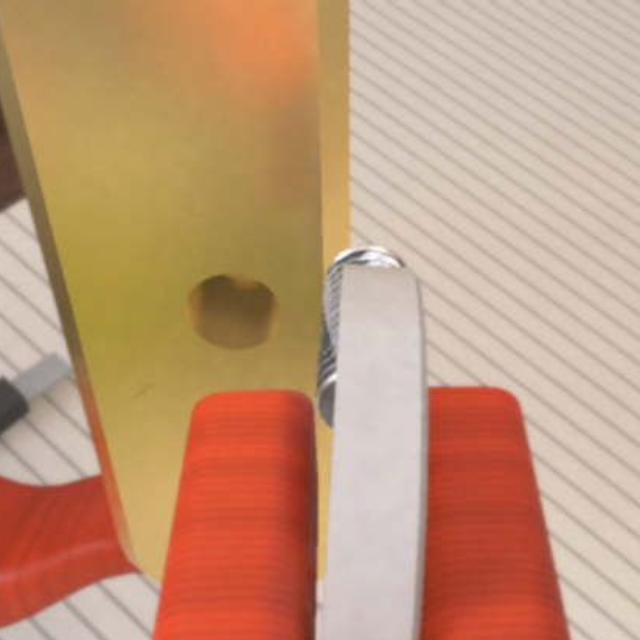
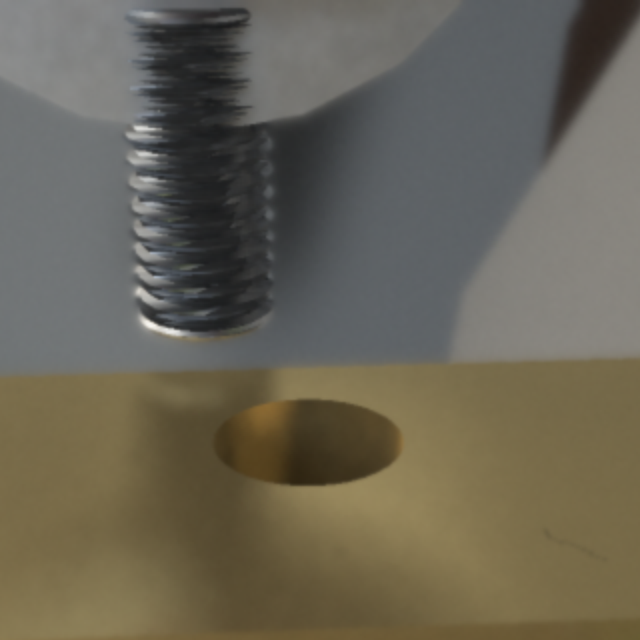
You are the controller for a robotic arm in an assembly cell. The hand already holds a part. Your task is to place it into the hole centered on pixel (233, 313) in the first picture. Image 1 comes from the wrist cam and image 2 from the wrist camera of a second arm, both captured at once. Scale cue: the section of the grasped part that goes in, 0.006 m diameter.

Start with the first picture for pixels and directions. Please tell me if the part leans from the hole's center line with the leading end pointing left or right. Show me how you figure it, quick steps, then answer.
Leading end at (368, 279)
20 mm back along its center line: (363, 508)
If it were straight, that would be at (377, 507)
The difference has a component of 13.6 px left
At about 19.42 px/mm, that's 13.6 / 19.42 = 0.7 mm
Its tail end leans asin(0.7 / 20) = 2° that way, so its leading end points right
Answer: right
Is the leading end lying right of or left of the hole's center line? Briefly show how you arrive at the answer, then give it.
Leading end at (368, 279), hole at (233, 313)
Gap along the axis ≈ 1.1 mm
Pushed straight in, it lands at (367, 269)
Its miss has a component of 131.5 px right
Scale that way ≈ 14.36 px/mm
Offset = 131.5 / 14.36 = 9.2 mm
Answer: right
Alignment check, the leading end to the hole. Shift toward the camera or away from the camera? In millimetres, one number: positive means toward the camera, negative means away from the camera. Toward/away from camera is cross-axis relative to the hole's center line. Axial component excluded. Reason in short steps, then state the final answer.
The first picture: leading end at (368, 279), hole at (233, 313)
The second picture: leading end at (205, 316), hole at (308, 439)
Let g be the gap along the axis, d the offset away from the first picture's camera, and s the offset to the right in the first picture
s ≈ 9.2 mm
In the first picture it looks -3.6 mm out along the axis: 0.62 g + 0.78 d - 0.09 s = -3.6
In the second picture it looks 5.2 mm out along the axis: 0.89 g - 0.01 d + 0.46 s = 5.2
Solving: g = 1.0 mm, d = -4.4 mm
Answer: -4.4
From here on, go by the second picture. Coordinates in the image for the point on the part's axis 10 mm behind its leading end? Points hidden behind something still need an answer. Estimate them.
(194, 69)
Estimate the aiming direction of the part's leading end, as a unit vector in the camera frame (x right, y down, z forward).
[0.01, 0.86, 0.52]
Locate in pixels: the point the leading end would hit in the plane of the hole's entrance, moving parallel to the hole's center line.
(206, 341)
